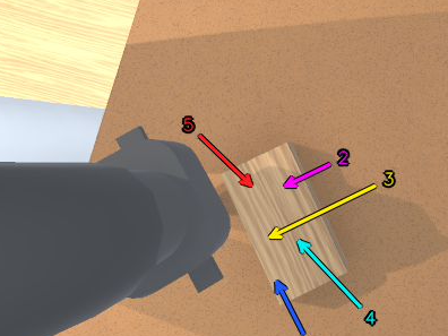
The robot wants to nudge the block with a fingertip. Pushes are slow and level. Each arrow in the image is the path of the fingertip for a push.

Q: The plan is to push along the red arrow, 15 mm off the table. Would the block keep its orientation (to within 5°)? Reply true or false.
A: true
